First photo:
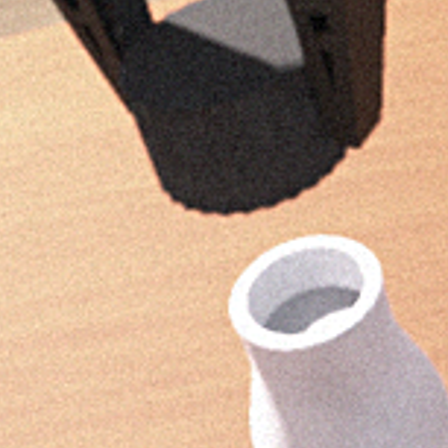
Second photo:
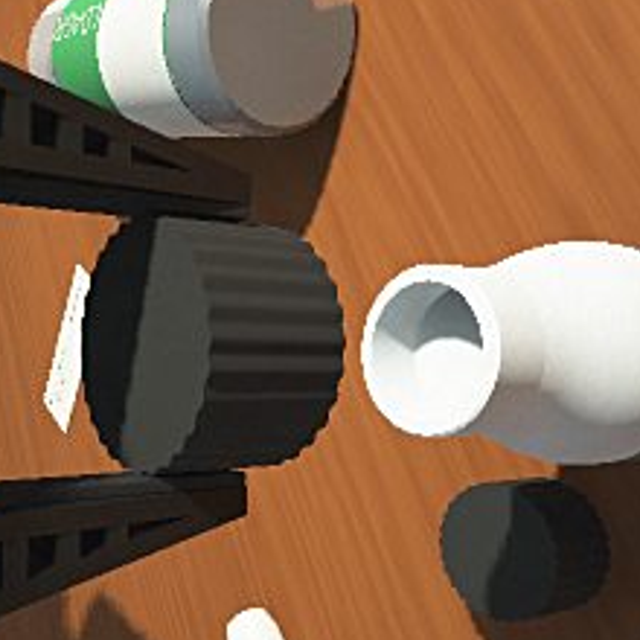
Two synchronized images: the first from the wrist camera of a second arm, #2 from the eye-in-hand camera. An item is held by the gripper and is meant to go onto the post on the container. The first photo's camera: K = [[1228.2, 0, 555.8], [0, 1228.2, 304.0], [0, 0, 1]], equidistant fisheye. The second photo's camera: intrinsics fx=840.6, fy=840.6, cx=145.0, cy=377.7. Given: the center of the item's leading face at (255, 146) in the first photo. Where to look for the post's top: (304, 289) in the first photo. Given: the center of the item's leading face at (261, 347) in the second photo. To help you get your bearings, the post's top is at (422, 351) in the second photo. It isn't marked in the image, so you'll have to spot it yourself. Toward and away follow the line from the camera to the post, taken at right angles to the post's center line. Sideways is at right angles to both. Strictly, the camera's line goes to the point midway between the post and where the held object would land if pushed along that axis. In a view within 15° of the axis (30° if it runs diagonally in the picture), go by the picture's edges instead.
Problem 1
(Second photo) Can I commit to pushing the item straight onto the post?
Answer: Yes. It's lined up and straight, so slide it straight on.
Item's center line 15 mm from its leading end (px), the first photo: (226, 56)
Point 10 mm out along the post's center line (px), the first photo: (288, 240)
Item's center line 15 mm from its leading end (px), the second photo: (152, 344)
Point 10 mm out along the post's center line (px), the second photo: (368, 350)
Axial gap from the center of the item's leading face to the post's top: 27 mm
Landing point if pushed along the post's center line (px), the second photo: (422, 349)
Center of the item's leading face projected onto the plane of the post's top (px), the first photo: (303, 288)
